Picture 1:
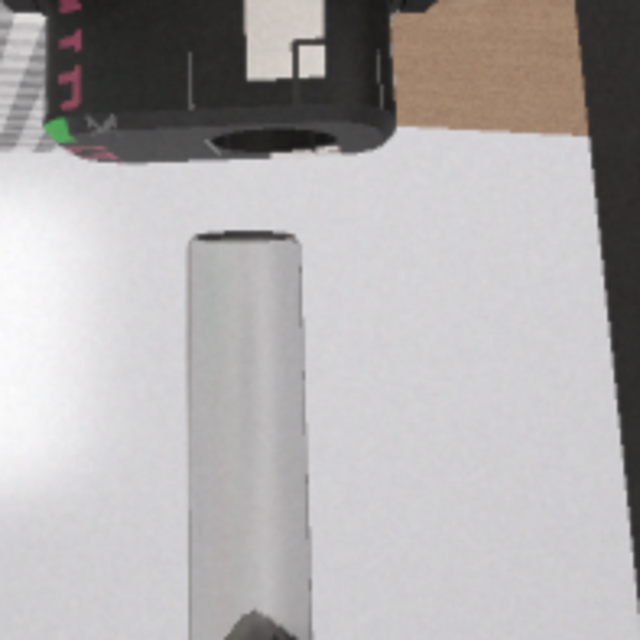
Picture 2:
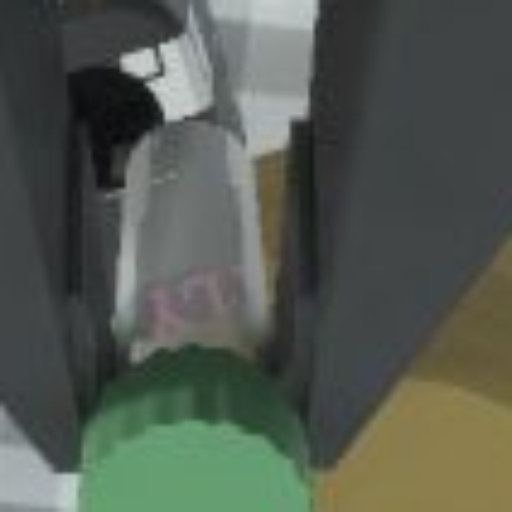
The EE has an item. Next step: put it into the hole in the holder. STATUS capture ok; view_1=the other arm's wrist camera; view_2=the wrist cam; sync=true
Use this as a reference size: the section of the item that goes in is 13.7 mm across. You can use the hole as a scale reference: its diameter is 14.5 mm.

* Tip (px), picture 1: [243, 236]
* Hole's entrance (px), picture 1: [274, 141]
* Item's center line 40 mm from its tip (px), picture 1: [249, 601]
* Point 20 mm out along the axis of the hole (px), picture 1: [278, 319]
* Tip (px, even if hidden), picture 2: [189, 178]
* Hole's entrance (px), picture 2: [101, 129]
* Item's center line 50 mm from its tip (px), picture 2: [193, 386]
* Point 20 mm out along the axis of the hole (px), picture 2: [94, 192]
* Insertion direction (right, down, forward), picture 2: [0.00, -0.50, 0.87]
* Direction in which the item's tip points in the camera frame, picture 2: [0.00, -0.50, 0.87]
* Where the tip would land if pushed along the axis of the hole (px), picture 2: [189, 148]
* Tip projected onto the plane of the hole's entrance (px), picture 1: [242, 156]

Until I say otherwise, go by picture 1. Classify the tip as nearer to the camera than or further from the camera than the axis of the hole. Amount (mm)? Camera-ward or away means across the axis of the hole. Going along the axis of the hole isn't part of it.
Further, 9.2 mm

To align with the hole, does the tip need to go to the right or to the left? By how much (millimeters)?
Right, 3.8 mm

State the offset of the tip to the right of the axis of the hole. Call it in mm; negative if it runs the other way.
-3.8
